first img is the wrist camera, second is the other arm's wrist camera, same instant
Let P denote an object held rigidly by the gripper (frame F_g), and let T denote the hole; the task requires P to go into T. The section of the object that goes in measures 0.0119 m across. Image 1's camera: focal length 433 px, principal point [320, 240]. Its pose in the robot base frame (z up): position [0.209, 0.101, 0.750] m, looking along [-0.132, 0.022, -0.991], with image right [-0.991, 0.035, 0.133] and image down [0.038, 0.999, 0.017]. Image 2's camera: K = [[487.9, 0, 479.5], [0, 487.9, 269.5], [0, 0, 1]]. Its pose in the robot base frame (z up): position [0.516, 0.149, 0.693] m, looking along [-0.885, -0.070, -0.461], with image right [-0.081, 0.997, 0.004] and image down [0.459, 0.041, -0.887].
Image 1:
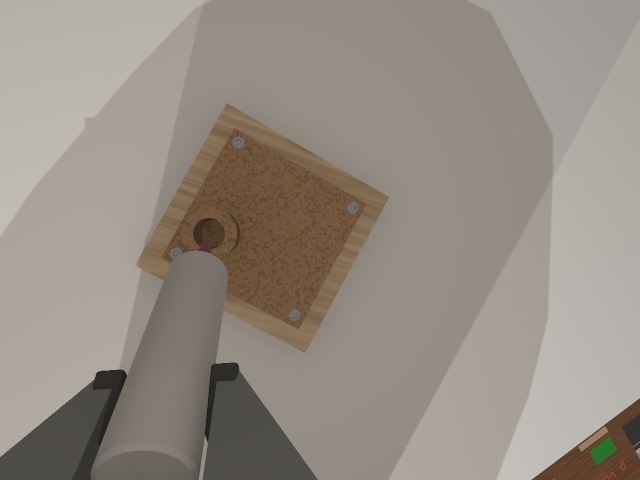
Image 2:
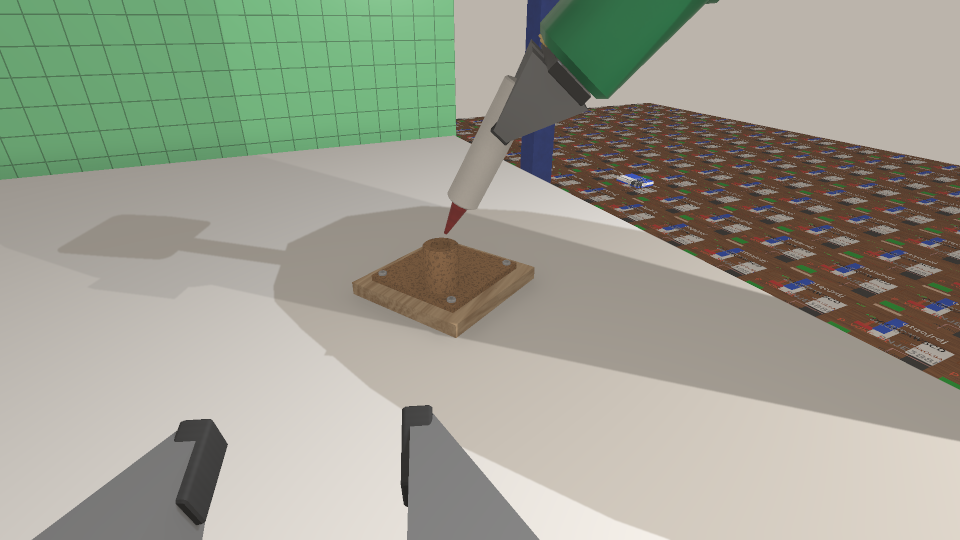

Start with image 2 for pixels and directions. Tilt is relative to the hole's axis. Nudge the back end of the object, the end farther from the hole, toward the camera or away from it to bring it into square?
Away from it
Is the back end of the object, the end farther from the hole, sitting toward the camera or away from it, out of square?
Toward the camera
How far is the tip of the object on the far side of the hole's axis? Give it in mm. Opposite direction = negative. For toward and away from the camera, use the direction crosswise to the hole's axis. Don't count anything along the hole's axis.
-0.6
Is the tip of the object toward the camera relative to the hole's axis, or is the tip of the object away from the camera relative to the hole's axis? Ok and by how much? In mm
Toward, 0.6 mm
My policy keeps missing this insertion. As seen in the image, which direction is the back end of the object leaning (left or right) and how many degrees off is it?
Right, 26 degrees
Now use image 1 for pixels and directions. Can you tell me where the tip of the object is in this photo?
[207, 242]
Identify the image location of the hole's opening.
[209, 233]
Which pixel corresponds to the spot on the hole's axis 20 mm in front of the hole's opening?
[202, 233]
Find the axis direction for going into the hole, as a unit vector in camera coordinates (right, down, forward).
[-0.13, -0.02, 0.99]
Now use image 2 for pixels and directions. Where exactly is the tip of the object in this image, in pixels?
[445, 233]
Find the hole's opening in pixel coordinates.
[440, 244]
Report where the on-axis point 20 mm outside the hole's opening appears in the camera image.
[439, 215]
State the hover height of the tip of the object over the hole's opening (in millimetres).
8.0 mm
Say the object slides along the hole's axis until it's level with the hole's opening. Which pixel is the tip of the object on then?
[445, 244]
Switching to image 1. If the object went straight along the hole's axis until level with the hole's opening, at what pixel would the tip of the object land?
[209, 241]
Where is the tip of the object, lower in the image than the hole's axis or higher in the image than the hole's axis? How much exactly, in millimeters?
Lower, 3.5 mm
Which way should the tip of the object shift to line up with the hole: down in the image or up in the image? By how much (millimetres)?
Up, 3.5 mm
